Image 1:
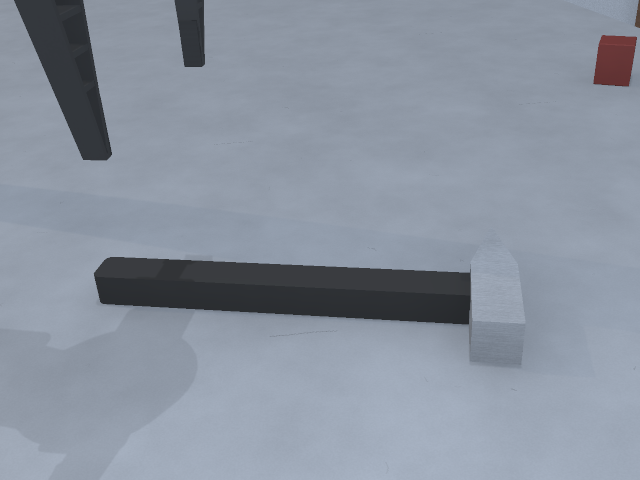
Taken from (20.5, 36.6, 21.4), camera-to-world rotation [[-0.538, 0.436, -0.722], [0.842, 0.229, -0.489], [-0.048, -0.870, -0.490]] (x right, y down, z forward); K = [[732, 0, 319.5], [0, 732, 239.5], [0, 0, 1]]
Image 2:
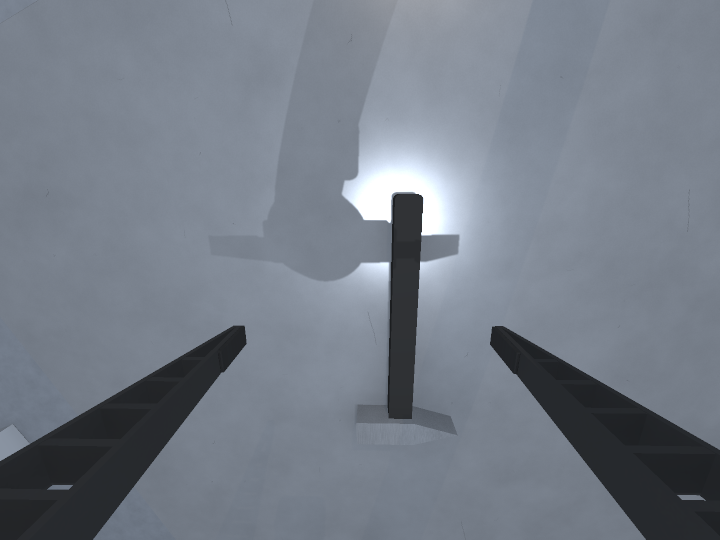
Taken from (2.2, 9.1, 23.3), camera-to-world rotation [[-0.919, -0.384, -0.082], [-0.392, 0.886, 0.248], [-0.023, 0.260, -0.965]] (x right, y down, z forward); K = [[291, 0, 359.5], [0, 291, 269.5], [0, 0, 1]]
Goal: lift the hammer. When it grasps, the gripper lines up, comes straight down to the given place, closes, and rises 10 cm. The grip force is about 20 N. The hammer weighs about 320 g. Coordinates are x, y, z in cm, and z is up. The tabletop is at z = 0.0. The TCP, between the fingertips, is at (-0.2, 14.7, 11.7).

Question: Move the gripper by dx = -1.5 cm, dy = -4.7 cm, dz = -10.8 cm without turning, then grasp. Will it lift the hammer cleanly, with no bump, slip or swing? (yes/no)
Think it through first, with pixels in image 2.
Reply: Open fingertips: (339, 223) and (481, 222)
Their height above the table: 1.0 cm
Way in: clear.
The fingers overlap it by 0.7 cm from their tips.
Width at the pads: 1.9 cm
Once gripped, the pads press on it head-on.
Weight: about 320 g
Center of mass: (396, 411), 17.0 cm horizontally from the middle of where it's gripped
That's more twist than the pads can resist.
Answer: no

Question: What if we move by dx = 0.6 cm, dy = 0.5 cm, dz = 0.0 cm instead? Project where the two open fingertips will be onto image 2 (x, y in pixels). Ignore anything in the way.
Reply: (230, 339) and (473, 340)

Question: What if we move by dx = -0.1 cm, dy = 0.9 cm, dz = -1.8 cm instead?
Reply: (257, 332) and (469, 332)

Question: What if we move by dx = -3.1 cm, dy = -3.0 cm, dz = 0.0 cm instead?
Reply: (335, 303) and (592, 303)

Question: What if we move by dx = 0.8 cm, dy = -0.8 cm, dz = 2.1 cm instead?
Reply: (207, 335) and (505, 336)

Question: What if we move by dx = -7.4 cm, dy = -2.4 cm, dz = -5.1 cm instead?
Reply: (405, 306) and (583, 306)

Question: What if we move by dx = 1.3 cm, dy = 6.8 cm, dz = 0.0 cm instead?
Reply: (180, 439) and (396, 441)

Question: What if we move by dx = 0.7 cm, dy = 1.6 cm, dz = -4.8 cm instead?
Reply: (257, 315) and (433, 315)

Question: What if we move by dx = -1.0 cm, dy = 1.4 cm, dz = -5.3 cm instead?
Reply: (287, 318) and (457, 318)
